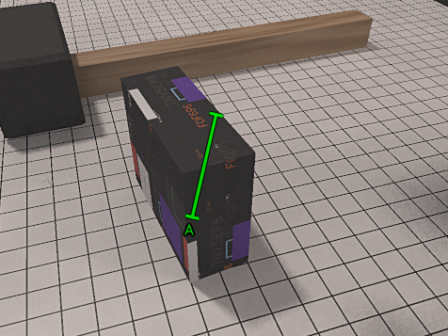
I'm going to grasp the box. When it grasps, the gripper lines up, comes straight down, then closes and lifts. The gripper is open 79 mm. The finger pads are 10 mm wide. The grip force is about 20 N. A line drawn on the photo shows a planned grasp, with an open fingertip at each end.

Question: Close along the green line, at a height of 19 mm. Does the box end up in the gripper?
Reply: No
